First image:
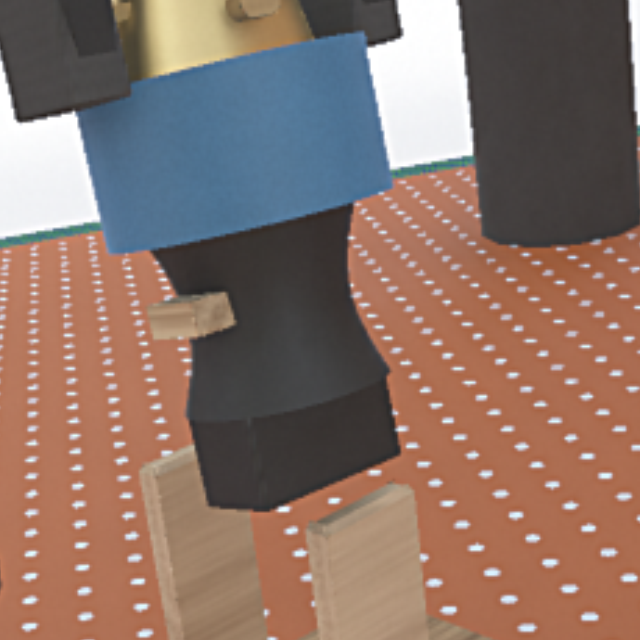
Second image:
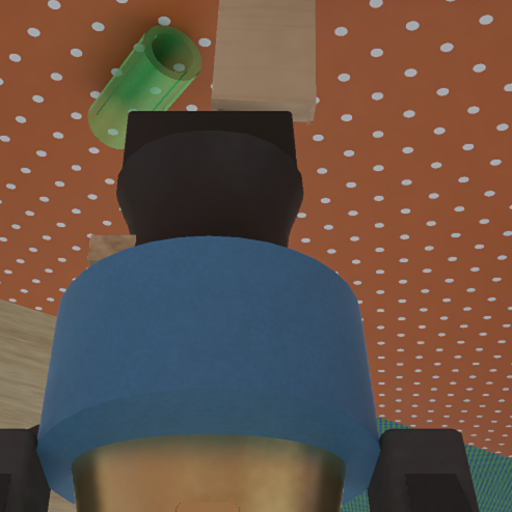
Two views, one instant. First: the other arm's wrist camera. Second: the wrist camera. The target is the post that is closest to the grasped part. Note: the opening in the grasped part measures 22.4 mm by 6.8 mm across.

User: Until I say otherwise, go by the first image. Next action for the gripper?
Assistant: Tilt the grasped part's tail end 5° right and 10° closer to the camera, pivoting on its leading end. Move the grasped part 8 mm right and 6 mm farther from the camera. Then push it straight on.
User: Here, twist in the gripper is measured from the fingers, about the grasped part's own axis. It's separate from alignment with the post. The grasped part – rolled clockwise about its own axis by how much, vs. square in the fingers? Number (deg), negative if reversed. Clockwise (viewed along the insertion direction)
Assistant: 0
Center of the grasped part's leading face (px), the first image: [305, 480]
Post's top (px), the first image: [359, 503]
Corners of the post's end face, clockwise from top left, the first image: [305, 522], [390, 478], [412, 485], [326, 529]
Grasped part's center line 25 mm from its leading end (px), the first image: [274, 334]
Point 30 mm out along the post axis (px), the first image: [340, 337]
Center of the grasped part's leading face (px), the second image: [210, 140]
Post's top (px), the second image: [262, 115]
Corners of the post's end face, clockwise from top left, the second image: [211, 104], [315, 110], [312, 125], [211, 120]
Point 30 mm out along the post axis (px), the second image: [257, 243]
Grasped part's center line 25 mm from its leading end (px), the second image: [209, 236]
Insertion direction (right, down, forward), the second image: [0.06, -0.84, 0.54]
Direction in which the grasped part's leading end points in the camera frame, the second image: [0.00, -0.73, 0.68]
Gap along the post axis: 8 mm
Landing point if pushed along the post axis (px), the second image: [212, 108]
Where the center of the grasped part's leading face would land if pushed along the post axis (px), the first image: [311, 523]
